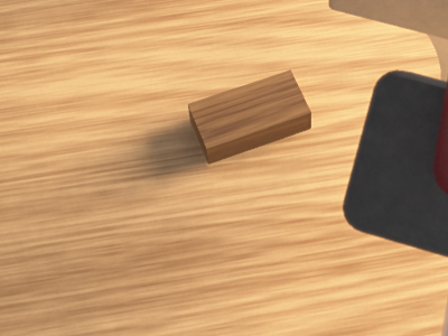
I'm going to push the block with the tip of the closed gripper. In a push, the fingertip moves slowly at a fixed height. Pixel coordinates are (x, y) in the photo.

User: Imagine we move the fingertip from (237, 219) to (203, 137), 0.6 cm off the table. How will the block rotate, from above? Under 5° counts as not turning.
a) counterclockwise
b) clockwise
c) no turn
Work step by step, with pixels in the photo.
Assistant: In the photo, it goes mostly up.
The center of mass is at (250, 116).
The push's line passes left of the center of mass.
Pushing up, left of the center of mass, turns it clockwise.
Answer: b
